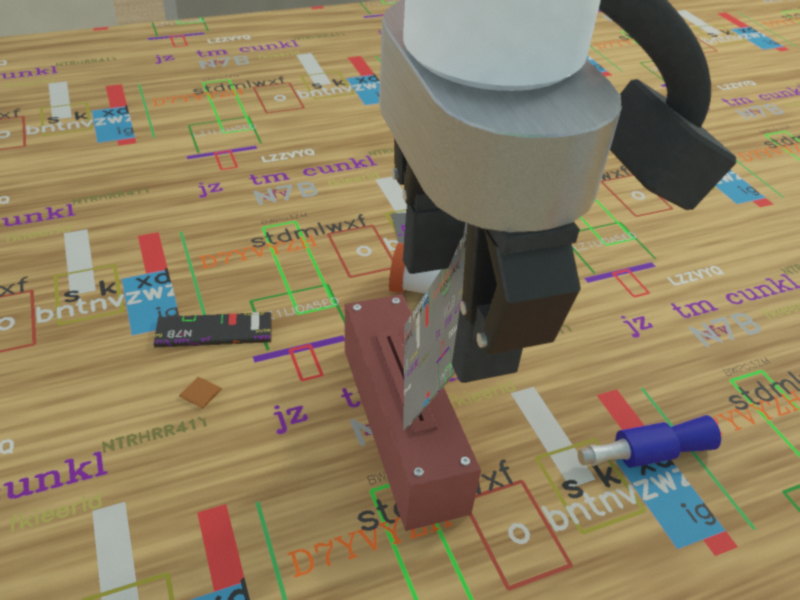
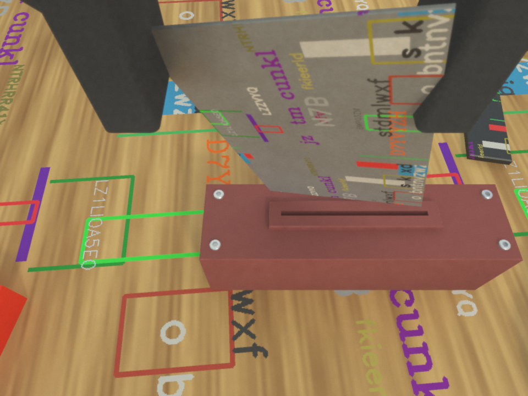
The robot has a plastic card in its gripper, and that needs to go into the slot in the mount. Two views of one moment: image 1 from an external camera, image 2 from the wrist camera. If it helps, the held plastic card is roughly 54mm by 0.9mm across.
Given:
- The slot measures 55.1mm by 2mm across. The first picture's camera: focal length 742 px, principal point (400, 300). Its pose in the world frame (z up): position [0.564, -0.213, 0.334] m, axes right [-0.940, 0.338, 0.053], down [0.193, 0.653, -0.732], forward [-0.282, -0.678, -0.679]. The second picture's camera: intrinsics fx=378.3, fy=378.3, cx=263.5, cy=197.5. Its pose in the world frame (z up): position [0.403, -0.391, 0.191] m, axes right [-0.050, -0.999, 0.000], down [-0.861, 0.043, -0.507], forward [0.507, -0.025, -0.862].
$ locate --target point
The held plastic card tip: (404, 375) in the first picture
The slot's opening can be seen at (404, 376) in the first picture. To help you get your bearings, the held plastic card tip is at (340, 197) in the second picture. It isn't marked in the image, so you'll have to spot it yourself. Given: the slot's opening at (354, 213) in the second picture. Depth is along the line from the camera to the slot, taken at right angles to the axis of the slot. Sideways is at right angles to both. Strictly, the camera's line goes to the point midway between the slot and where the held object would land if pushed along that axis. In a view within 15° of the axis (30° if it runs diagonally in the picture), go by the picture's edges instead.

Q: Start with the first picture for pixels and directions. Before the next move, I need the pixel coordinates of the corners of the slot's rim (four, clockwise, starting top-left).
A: (386, 337), (390, 336), (424, 419), (419, 420)
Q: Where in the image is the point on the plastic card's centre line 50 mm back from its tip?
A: (442, 324)
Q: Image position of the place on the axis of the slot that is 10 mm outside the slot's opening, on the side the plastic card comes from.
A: (405, 362)
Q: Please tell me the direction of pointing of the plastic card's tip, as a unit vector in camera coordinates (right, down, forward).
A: [-0.31, 0.50, 0.81]
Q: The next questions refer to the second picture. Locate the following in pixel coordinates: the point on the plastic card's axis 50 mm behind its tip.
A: (312, 129)
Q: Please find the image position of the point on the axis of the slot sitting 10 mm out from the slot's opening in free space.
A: (360, 199)
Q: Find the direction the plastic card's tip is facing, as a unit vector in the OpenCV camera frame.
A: [0.32, 0.32, 0.89]
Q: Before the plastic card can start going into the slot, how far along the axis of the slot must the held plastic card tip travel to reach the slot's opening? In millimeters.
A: 8.0 mm
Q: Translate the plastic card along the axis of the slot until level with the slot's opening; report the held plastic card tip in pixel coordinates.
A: (336, 207)
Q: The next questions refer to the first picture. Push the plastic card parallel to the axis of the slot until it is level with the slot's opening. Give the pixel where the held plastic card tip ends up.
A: (403, 387)
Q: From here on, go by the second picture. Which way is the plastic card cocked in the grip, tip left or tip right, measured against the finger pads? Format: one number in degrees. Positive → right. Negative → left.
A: +19
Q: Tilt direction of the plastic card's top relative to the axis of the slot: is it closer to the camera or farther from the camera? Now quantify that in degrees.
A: closer, 17°
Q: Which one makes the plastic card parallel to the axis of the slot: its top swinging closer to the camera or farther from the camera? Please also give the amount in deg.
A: farther, 17°
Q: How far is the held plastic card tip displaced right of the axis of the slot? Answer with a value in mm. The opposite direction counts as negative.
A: -6.7
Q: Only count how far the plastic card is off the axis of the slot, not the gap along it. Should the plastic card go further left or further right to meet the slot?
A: right
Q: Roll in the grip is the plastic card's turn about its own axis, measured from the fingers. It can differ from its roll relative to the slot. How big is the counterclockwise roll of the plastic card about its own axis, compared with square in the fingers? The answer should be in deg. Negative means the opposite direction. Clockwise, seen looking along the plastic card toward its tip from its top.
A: -13
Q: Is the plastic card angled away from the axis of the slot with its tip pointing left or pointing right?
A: right
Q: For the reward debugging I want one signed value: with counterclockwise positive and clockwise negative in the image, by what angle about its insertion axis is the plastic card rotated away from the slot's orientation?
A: -15°
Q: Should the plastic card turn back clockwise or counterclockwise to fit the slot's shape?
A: counterclockwise
